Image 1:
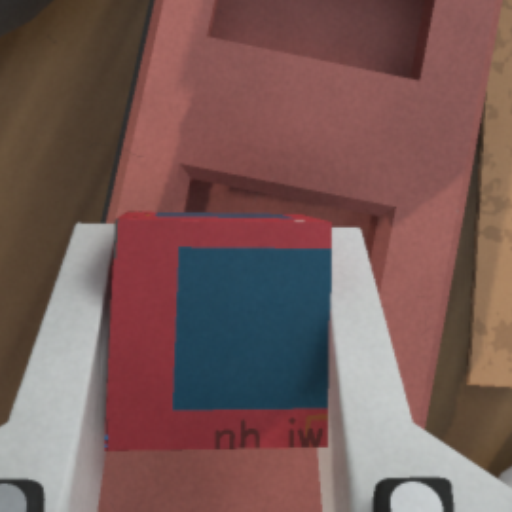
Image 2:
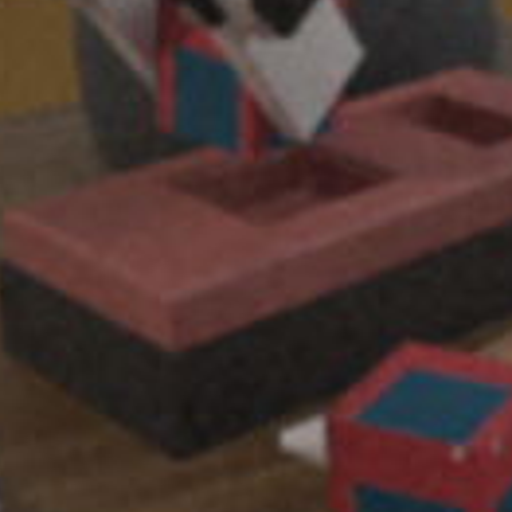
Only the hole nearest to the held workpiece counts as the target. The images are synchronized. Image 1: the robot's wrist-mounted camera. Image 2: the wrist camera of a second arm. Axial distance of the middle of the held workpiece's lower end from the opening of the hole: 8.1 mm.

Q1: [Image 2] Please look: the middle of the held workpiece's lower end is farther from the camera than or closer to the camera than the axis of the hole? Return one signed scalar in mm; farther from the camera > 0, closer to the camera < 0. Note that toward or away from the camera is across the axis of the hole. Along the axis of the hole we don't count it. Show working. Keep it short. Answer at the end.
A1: Leading end at (248, 128), hole at (280, 178)
Gap along the axis ≈ 8.1 mm
Pushed straight in, it lands at (251, 169)
Its miss has a component of 11.2 px farther from the camera
Scale that way ≈ 1.89 px/mm
Offset = 11.2 / 1.89 = 5.9 mm
So: 5.9
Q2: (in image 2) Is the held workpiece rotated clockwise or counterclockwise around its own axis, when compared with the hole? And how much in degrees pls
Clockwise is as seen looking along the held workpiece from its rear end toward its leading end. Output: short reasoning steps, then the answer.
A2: Across its leading end, its midline runs from (202, 112) to (297, 144)
Matched to the hole, that would run from (210, 110) to (289, 146)
So it's rolled about 10° counterclockwise
So: 10 deg counterclockwise
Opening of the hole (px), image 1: (266, 296)
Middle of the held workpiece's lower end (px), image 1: (212, 301)
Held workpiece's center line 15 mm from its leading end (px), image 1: (217, 317)
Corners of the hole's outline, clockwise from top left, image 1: (189, 179), (380, 217), (343, 414), (147, 377)
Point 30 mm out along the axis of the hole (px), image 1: (274, 344)
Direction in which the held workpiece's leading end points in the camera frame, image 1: [-0.13, 0.14, 0.98]
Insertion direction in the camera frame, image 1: [-0.06, 0.09, 0.99]
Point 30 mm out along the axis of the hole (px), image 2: (269, 21)
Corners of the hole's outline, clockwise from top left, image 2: (168, 180), (294, 140), (392, 176), (264, 221)
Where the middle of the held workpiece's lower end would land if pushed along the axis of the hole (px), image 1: (213, 290)
